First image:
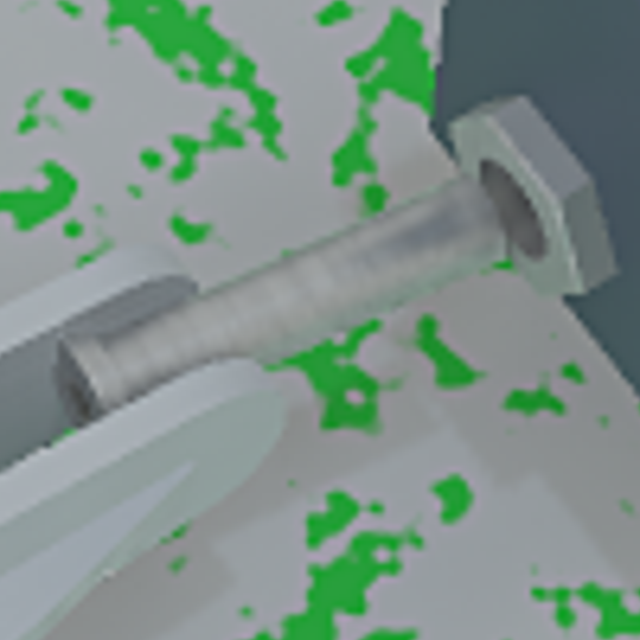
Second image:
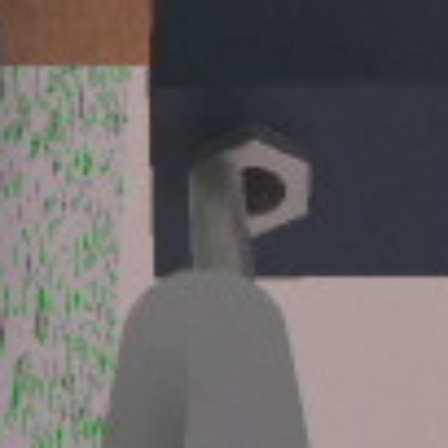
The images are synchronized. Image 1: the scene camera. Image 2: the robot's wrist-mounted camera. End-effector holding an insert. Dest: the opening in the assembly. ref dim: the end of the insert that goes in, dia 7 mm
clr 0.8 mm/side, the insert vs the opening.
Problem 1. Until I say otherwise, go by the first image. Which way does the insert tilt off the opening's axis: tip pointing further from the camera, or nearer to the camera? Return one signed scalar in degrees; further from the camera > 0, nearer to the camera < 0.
+1
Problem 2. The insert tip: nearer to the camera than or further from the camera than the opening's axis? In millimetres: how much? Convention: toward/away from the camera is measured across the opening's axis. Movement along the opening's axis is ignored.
Further, 5.3 mm
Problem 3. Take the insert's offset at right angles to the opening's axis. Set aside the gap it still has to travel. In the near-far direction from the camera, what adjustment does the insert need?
Move it nearer the camera.
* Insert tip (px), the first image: (481, 217)
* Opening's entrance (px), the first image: (512, 209)
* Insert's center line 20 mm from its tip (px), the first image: (244, 325)
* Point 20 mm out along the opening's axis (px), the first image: (284, 344)
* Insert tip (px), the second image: (215, 180)
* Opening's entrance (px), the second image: (251, 192)
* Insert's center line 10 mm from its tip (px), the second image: (221, 242)
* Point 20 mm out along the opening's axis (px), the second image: (258, 337)
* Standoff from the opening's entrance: 0.5 mm
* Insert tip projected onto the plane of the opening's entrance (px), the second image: (215, 177)
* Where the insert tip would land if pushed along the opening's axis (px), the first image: (487, 214)
